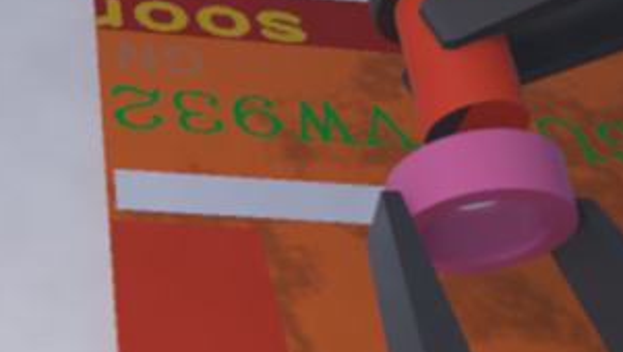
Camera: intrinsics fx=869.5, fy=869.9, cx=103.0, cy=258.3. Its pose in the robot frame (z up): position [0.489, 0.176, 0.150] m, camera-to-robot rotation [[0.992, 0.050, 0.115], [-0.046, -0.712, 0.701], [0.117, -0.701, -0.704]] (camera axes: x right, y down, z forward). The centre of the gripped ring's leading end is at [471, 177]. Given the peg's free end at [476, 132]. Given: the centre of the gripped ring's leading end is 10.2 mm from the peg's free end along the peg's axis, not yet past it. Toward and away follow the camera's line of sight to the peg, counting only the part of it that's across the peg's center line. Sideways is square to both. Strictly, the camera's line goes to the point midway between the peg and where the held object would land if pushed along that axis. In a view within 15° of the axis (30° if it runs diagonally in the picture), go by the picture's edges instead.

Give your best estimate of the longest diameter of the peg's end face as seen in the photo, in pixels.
109 px
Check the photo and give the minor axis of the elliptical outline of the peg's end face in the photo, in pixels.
54 px
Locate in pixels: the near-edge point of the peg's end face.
[469, 104]
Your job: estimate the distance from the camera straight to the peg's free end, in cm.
15.7 cm
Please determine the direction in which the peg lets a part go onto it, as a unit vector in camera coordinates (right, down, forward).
[-0.01, -0.88, 0.48]
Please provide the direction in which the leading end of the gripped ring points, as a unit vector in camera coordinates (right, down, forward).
[0.04, -0.88, 0.47]
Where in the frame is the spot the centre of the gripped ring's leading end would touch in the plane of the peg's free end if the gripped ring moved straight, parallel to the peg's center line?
[457, 125]
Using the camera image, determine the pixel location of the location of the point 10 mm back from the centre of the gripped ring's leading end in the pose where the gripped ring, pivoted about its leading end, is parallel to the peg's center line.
[485, 232]
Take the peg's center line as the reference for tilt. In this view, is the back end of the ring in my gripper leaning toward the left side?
Yes
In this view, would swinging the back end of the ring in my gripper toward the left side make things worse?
Yes
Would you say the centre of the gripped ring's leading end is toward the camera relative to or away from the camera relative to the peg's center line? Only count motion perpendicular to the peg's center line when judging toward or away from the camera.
toward
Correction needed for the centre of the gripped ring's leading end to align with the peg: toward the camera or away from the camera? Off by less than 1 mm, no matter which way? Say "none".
away
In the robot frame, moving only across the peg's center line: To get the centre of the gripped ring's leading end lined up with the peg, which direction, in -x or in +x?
+x
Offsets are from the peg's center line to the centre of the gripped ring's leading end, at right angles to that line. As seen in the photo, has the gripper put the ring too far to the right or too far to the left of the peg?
It has put it too far to the left.
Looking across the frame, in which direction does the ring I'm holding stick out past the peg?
To the left.
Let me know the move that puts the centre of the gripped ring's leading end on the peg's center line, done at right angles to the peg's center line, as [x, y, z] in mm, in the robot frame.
[3.9, 0.4, -1.3]
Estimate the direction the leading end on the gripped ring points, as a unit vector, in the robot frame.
[0.05, 0.96, 0.29]
